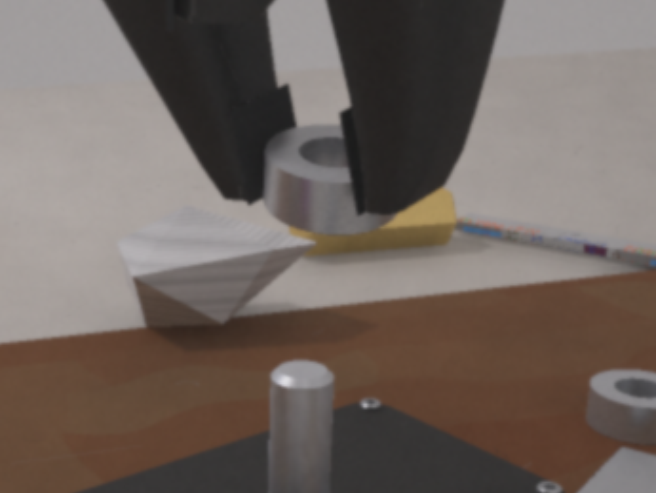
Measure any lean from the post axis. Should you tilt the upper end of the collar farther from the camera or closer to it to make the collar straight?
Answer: farther

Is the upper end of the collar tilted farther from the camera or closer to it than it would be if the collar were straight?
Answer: closer

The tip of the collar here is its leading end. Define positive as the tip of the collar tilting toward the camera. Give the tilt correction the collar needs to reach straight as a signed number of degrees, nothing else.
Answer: 13

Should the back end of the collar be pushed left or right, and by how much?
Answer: Left, 2°

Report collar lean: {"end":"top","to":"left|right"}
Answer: {"end":"top","to":"right"}

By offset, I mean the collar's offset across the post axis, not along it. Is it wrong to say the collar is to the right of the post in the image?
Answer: No

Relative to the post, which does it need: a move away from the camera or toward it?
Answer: away

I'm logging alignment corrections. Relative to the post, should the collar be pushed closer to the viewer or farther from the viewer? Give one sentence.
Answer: It should be pushed farther from the viewer.
